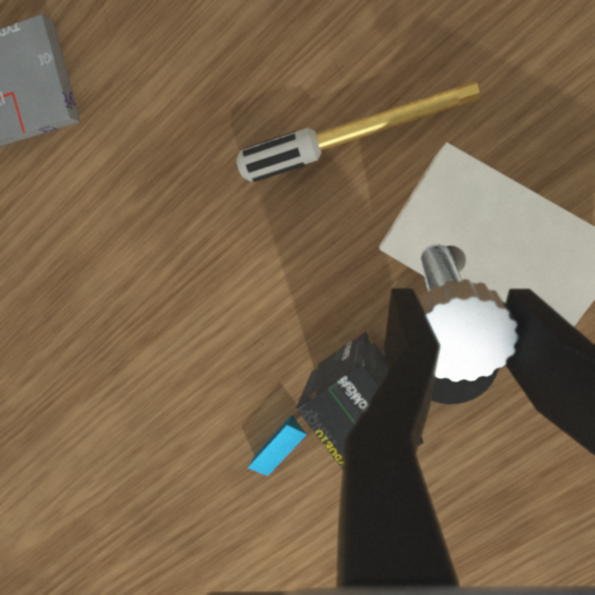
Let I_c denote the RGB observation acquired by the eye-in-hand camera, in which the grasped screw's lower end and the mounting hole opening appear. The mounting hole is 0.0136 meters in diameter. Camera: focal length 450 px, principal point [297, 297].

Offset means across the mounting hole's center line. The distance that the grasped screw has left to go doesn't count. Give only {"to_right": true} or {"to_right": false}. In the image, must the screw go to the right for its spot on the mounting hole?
{"to_right": true}
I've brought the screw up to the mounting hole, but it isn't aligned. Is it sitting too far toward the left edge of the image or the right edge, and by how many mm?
The left edge, 10 mm
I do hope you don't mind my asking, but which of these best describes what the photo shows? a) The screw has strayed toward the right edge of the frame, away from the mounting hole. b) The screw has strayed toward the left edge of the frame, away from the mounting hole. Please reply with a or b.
b
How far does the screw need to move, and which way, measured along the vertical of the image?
3 mm toward the bottom
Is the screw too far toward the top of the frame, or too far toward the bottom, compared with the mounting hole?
Too far toward the top
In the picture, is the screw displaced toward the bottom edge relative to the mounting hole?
No
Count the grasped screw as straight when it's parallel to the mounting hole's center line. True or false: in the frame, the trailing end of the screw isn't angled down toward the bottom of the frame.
False
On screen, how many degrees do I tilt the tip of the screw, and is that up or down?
21°, down
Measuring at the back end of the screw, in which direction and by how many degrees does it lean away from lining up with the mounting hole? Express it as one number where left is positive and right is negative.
-2°
